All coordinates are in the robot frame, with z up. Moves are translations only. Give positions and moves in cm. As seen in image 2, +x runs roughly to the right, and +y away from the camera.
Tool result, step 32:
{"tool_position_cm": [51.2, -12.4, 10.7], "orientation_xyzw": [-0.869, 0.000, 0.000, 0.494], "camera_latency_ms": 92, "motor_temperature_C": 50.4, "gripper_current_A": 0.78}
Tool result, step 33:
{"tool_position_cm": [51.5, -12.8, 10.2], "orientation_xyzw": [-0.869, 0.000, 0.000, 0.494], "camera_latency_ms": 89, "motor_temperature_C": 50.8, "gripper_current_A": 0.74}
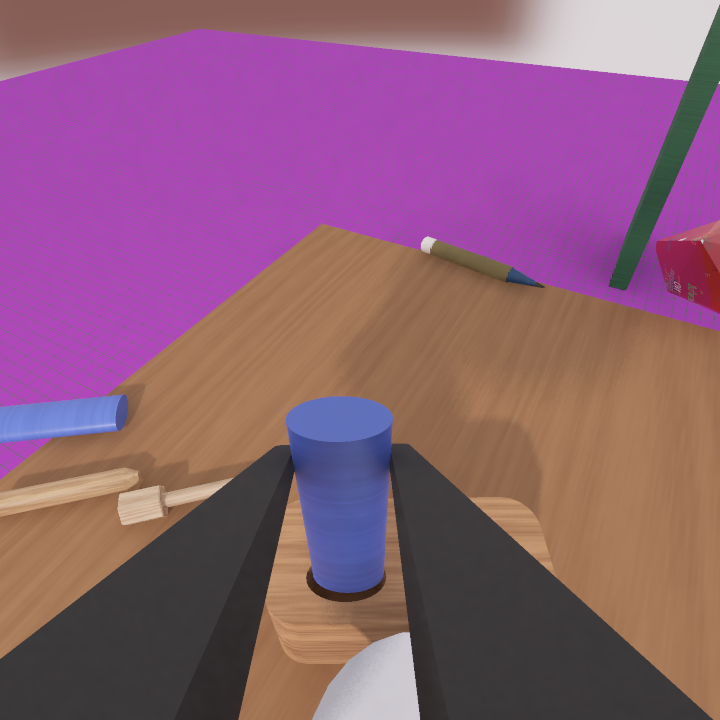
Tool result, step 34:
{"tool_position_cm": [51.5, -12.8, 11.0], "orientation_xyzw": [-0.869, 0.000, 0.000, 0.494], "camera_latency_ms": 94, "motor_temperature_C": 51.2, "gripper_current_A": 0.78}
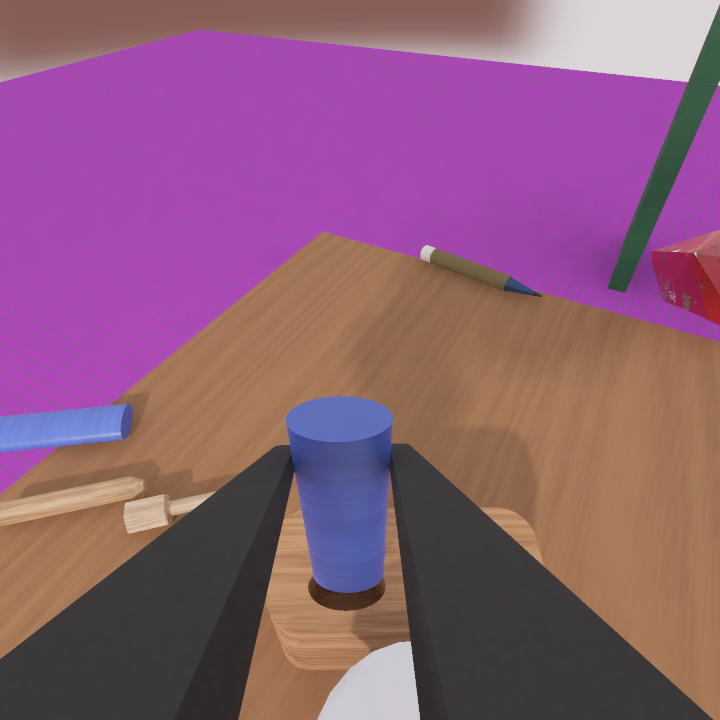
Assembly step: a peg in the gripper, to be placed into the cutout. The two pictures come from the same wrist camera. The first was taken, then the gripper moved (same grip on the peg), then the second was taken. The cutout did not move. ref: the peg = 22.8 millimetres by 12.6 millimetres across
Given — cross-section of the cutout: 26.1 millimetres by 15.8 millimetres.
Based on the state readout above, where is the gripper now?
[51.5, -12.8, 11.0]
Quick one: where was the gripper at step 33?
[51.5, -12.8, 10.2]
